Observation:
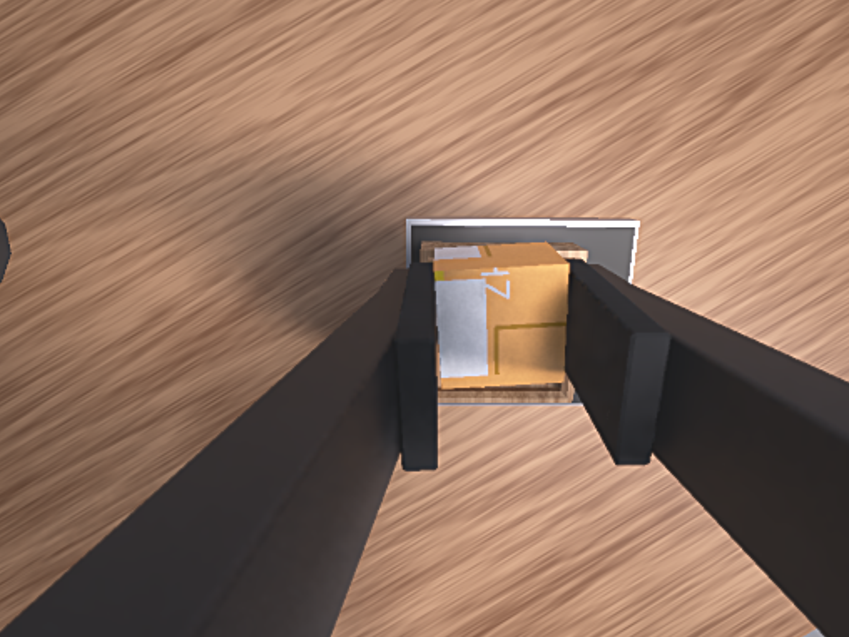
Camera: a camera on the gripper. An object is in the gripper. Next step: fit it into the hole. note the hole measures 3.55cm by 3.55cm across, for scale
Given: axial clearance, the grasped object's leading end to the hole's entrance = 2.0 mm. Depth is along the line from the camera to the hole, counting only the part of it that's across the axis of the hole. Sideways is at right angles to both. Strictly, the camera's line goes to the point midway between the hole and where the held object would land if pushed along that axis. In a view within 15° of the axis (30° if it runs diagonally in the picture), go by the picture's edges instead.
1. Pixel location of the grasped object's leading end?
[491, 297]
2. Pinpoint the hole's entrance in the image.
[503, 335]
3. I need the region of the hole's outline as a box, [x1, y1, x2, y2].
[437, 271, 573, 393]
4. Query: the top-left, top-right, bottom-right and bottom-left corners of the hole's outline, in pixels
[438, 271], [573, 272], [562, 393], [437, 393]
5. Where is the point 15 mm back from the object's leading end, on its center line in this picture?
[498, 319]
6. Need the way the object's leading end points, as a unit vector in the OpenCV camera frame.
[-0.01, -0.34, 0.94]
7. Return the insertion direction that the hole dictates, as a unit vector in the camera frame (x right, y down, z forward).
[-0.01, -0.28, 0.96]
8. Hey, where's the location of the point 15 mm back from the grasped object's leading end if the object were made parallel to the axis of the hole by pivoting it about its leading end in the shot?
[499, 315]
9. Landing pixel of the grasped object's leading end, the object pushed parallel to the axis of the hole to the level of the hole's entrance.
[490, 295]
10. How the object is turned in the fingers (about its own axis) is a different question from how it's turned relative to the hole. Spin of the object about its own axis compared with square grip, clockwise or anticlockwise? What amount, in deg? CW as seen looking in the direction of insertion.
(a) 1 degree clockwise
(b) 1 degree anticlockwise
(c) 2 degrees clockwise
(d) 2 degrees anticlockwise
d
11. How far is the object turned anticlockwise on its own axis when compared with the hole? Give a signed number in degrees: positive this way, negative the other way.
4
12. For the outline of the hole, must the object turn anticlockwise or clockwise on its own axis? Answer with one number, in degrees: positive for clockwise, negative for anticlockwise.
4
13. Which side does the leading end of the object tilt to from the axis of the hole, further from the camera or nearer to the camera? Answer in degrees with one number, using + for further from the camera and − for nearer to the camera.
-3
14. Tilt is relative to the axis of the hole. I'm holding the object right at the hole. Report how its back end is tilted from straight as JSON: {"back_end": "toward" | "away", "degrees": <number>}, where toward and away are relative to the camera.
{"back_end": "away", "degrees": 3}
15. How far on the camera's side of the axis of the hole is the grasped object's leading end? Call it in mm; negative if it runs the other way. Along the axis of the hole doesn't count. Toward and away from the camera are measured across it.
11.8
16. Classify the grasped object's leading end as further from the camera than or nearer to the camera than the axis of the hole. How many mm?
Nearer, 11.8 mm
